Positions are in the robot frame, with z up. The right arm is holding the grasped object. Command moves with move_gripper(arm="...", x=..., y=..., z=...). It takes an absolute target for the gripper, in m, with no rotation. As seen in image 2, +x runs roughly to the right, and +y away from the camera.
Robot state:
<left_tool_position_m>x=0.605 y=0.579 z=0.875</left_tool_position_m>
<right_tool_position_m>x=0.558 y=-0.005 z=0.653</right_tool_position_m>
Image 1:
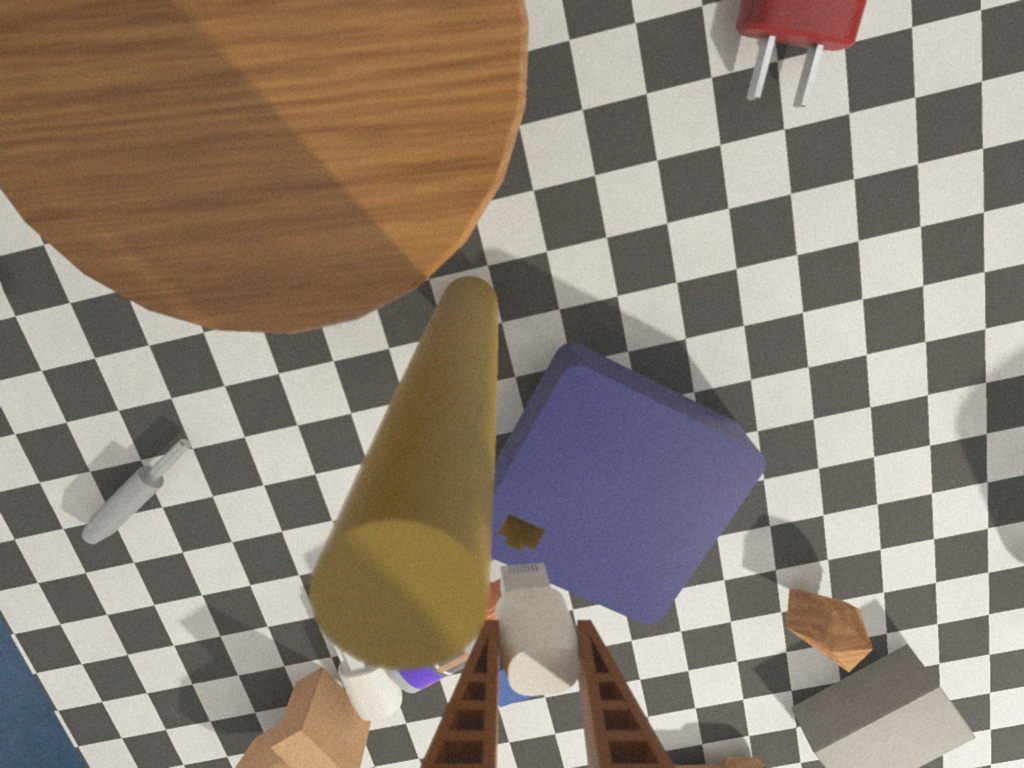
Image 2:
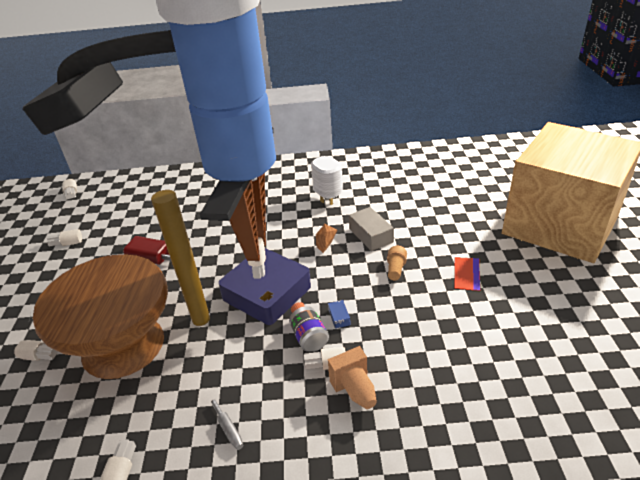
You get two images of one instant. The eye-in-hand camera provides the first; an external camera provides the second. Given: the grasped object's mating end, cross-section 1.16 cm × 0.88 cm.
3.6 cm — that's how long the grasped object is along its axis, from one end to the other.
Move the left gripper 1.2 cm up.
move_gripper(arm="left", x=0.605, y=0.579, z=0.887)
